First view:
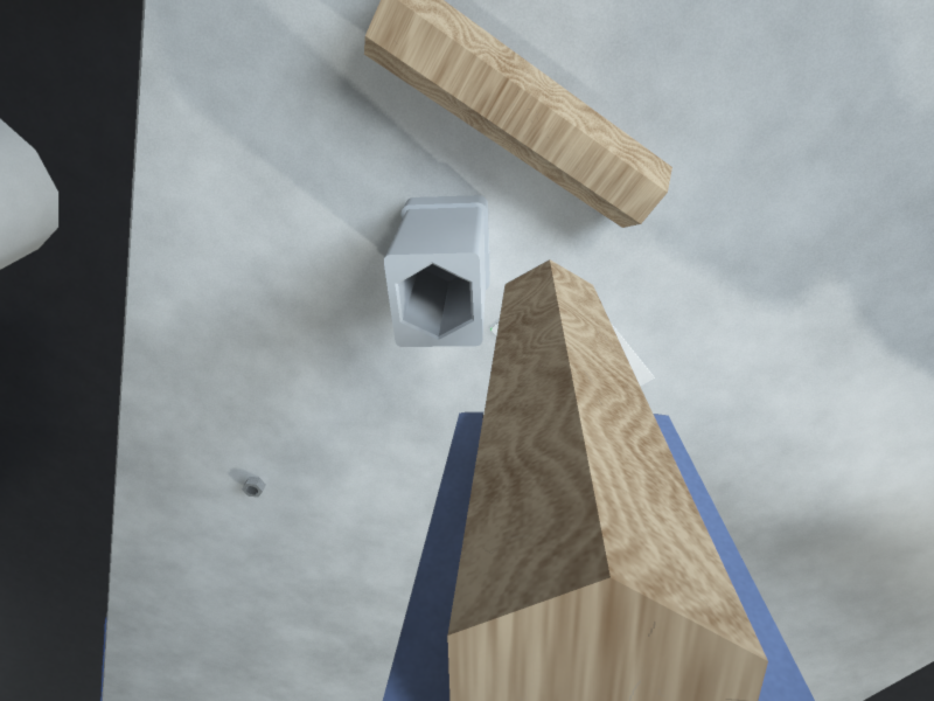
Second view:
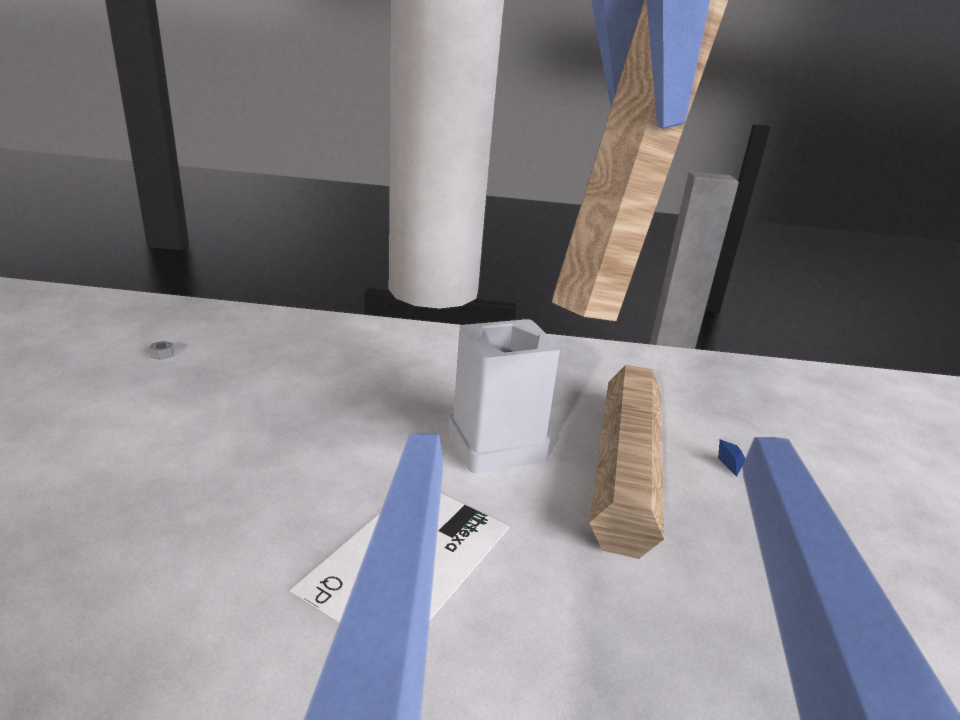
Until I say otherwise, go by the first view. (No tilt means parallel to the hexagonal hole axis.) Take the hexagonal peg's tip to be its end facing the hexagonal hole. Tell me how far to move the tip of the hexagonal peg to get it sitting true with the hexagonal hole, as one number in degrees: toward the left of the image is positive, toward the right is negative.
3°
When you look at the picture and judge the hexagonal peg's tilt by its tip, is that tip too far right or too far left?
The tip is too far right.
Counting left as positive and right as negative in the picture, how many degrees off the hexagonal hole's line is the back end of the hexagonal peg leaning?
3°
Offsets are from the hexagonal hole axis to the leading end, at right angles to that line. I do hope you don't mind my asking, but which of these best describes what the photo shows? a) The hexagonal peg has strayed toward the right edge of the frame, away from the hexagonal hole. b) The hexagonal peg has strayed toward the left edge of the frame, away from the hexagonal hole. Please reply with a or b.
a
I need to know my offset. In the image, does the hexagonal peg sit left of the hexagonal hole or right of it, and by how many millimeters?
Right of it, 41.1 mm
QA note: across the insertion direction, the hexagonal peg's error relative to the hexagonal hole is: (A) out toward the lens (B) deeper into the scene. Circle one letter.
A
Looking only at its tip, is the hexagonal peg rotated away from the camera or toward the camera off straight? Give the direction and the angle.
Away from the camera, 11°
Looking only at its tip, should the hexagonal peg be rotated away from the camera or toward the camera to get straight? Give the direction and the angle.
Toward the camera, 11°
